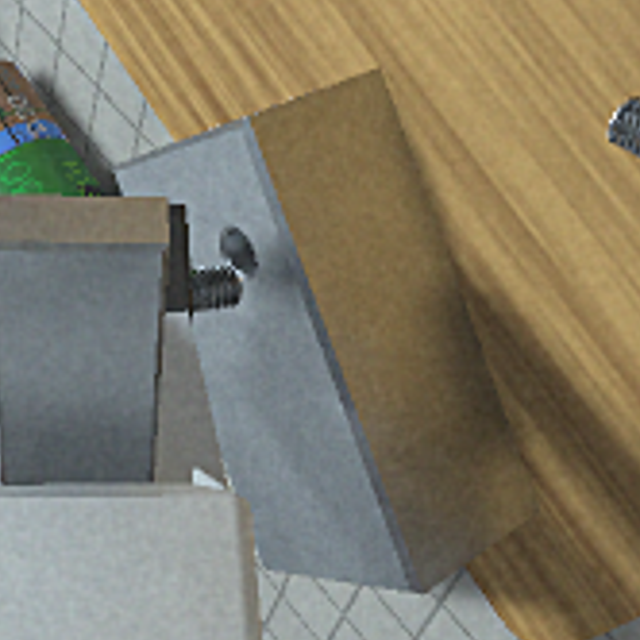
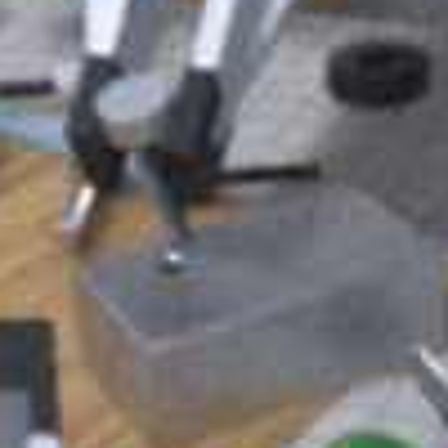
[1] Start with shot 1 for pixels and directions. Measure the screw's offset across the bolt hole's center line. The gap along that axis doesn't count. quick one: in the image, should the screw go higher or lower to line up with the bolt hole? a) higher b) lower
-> a
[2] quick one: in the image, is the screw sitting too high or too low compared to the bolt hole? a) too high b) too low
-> b
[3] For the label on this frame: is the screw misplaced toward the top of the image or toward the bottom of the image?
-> Bottom
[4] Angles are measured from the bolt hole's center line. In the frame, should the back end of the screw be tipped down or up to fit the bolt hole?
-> down
